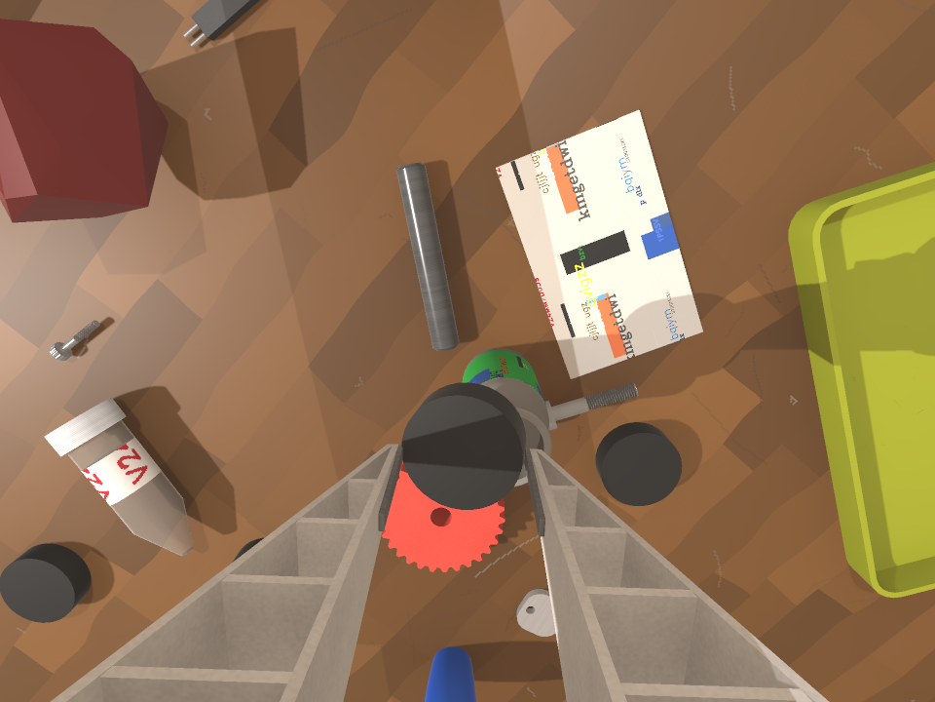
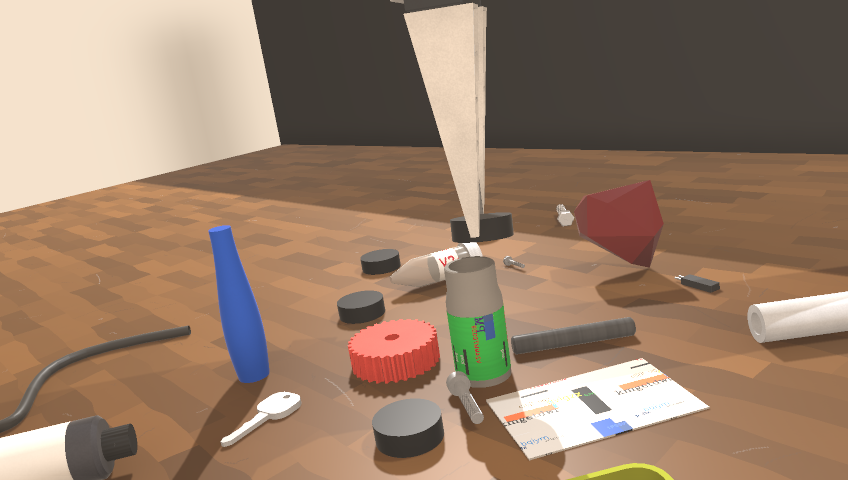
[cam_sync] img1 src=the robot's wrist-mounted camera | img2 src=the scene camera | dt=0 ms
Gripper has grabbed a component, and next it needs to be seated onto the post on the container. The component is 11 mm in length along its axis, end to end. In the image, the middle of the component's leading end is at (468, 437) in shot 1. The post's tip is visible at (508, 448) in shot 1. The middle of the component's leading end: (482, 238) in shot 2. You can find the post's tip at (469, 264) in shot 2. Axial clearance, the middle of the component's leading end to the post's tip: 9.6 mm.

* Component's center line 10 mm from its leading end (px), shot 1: (461, 452)
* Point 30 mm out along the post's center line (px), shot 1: (515, 500)
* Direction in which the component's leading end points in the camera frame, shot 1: [0.18, -0.25, 0.95]
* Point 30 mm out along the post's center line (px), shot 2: (461, 207)
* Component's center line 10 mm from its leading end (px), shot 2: (480, 218)
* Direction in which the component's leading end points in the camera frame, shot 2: [0.12, 0.99, 0.11]
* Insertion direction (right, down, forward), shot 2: [0.15, 0.95, 0.28]
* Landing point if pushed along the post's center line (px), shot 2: (485, 255)
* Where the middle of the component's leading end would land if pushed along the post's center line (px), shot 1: (468, 423)
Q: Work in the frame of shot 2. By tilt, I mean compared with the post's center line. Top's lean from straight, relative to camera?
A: 10° away from the camera.
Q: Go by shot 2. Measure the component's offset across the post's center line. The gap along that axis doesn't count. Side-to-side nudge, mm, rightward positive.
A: -9 mm
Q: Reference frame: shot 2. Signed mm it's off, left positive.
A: -9 mm
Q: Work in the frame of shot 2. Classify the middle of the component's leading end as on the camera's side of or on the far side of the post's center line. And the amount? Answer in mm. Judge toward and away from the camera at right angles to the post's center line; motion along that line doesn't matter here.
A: 11 mm to the far side
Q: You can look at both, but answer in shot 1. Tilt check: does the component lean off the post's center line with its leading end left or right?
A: Right
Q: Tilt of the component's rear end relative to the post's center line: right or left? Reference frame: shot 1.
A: Left
